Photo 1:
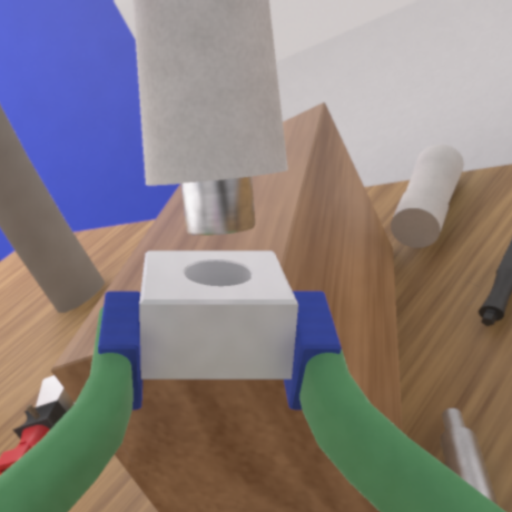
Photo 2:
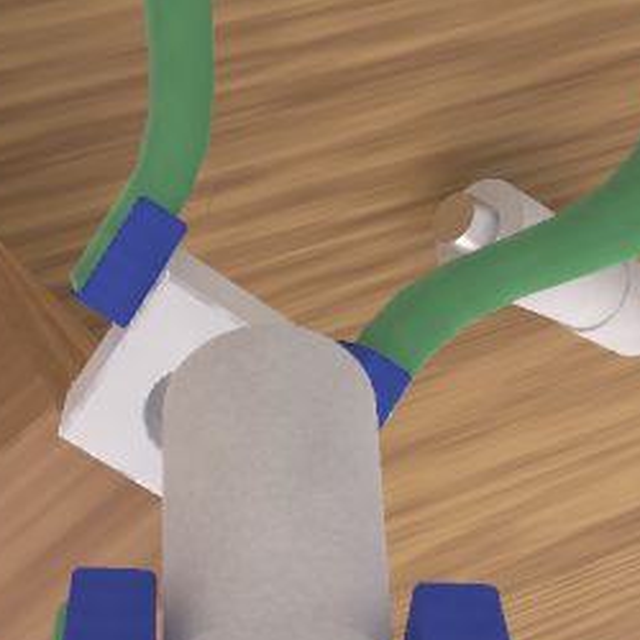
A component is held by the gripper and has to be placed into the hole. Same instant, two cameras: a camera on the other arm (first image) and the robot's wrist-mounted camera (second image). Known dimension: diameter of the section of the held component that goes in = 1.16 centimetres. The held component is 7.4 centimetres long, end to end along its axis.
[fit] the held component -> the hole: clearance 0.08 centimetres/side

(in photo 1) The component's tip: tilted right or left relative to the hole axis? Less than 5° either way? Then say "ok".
Right
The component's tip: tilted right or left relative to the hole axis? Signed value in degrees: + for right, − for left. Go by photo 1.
7
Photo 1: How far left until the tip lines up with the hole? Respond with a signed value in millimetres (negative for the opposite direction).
0.2
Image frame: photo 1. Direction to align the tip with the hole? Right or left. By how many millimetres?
Left, 0.2 mm
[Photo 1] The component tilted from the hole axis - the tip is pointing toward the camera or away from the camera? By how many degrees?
Toward, 11°
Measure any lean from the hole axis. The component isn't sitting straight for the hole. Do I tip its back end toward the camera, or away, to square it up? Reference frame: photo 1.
Toward
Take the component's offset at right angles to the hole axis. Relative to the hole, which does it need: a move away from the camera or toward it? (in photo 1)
away
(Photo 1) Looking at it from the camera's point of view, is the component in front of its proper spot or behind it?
front
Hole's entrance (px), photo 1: [218, 272]
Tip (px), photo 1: [220, 230]
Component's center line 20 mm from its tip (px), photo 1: [209, 106]
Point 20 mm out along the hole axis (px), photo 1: [221, 171]
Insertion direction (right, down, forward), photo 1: [0.00, 0.93, 0.38]
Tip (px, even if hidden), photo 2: [267, 372]
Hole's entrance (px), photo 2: [196, 415]
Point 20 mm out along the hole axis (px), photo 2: [197, 480]
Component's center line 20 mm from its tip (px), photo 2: [271, 478]
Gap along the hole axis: 13.0 mm
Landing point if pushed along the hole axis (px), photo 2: [262, 337]
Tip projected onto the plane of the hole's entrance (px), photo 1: [218, 300]
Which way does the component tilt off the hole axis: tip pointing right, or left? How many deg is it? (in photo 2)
Right, 2°
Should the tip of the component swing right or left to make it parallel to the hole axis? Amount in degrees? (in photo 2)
Left, 2°
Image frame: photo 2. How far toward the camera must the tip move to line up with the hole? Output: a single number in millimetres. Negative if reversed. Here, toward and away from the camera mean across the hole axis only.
-9.5
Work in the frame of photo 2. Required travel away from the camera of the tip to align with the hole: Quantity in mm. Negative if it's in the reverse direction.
9.5
